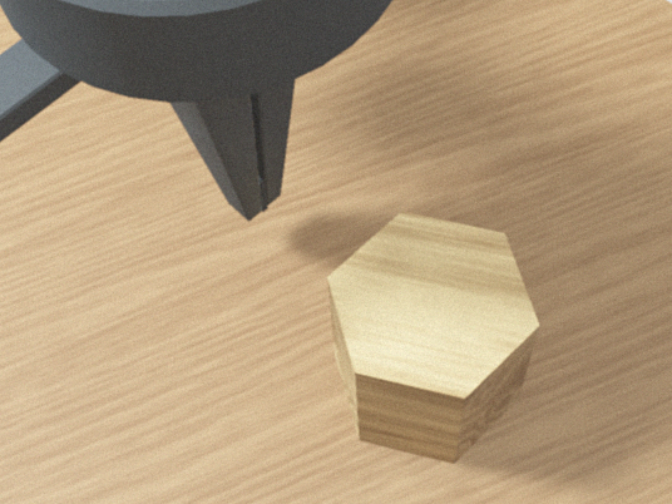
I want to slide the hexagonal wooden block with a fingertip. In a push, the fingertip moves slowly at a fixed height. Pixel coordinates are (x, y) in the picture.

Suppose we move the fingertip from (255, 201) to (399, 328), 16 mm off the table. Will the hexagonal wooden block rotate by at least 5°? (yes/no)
no
